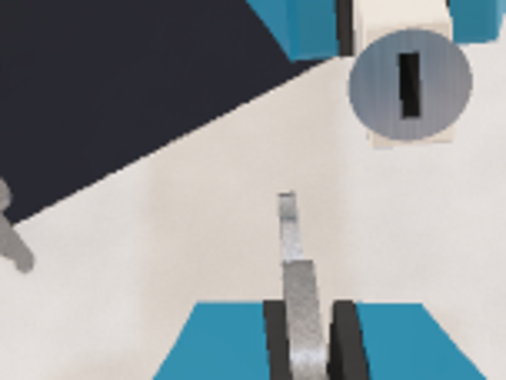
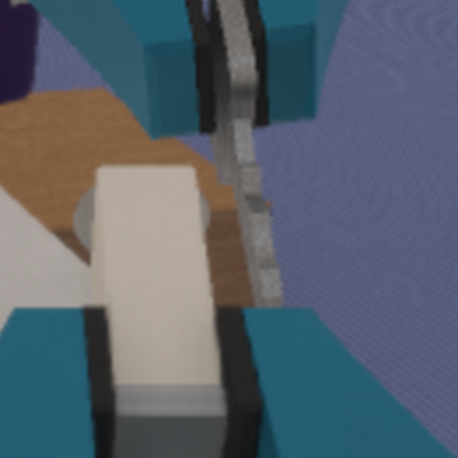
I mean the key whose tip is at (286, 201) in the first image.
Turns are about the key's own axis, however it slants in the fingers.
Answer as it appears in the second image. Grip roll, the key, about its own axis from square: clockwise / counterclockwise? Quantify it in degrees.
clockwise, 5.7 deg
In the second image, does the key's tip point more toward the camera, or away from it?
toward
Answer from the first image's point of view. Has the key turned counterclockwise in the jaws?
yes
